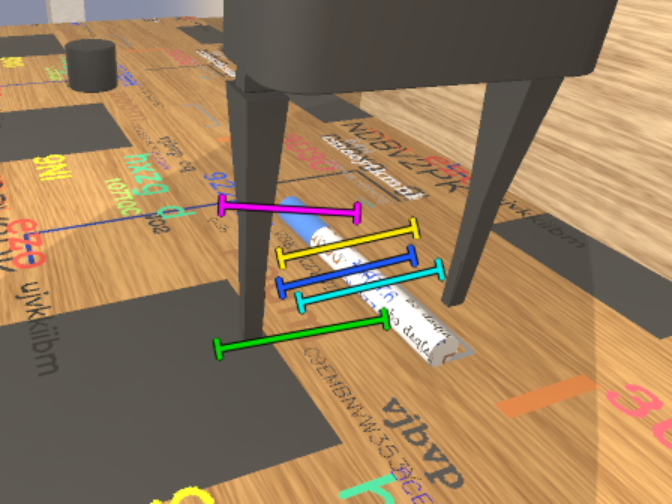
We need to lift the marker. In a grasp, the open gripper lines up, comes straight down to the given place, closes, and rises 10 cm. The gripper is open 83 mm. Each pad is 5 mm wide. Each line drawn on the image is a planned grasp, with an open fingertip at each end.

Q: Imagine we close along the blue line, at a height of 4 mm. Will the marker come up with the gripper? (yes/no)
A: yes
